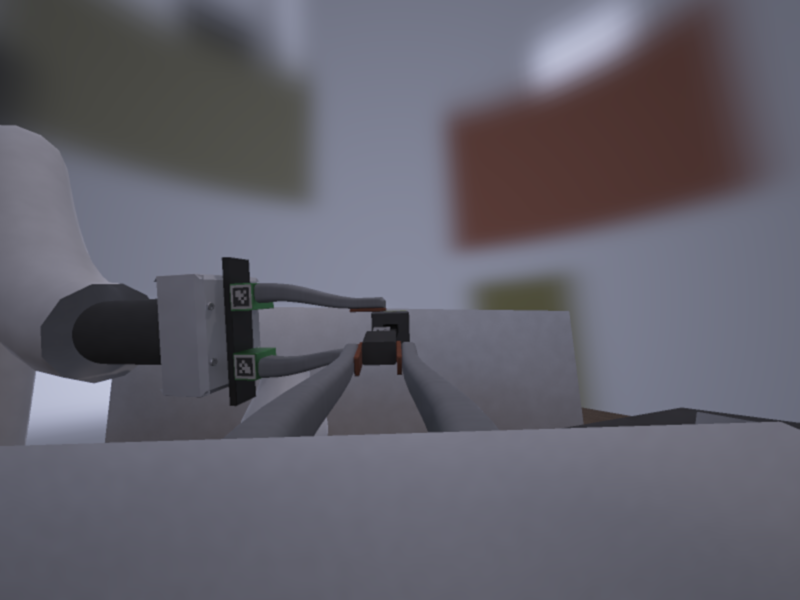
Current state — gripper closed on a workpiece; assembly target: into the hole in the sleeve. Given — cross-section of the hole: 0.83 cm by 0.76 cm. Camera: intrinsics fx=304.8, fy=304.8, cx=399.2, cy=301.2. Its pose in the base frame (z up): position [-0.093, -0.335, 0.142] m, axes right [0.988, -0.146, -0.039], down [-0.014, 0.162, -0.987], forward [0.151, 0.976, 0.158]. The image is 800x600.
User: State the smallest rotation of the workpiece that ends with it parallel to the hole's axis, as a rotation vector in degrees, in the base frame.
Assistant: [-7, 0, 2]
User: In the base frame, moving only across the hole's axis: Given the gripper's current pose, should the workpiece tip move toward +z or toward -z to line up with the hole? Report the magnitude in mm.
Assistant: 0 mm
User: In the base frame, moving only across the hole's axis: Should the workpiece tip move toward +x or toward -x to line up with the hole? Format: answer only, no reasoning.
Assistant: +x
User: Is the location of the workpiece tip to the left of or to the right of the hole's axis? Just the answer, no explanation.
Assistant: Left
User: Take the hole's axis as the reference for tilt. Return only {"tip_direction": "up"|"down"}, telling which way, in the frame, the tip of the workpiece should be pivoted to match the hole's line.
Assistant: {"tip_direction": "down"}
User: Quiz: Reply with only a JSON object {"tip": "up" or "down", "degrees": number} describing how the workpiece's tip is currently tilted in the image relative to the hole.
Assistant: {"tip": "up", "degrees": 7}
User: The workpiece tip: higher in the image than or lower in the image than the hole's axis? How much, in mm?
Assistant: 0 mm
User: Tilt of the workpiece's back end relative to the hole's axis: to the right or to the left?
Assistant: Left
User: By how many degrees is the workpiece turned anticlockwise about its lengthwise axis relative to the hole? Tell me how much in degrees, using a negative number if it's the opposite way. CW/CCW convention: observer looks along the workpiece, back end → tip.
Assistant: 0
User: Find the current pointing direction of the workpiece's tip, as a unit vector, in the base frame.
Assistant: [0.13, 0.95, 0.30]
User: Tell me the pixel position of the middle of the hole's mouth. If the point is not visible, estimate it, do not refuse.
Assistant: (390, 331)
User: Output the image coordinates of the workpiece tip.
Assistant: (382, 334)
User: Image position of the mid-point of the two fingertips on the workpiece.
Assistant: (380, 349)
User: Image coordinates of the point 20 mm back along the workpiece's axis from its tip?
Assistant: (380, 345)
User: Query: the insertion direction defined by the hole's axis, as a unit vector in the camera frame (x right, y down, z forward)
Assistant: [-0.06, -0.02, 1.00]
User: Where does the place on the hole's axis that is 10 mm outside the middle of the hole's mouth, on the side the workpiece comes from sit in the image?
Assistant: (391, 333)
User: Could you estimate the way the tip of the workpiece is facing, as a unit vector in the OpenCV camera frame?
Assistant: [-0.02, -0.14, 0.99]
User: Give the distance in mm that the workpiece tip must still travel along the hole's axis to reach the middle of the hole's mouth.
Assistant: Unclear from nearly end-on: about 0 to 12 mm. A look from the side would help.
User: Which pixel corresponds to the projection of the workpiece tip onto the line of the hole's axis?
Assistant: (391, 333)
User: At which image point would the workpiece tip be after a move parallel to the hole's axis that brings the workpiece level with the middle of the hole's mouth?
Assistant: (382, 332)
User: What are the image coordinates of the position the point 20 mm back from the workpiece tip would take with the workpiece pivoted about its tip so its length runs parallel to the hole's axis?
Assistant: (382, 340)
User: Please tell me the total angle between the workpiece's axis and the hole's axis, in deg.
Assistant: 7 degrees
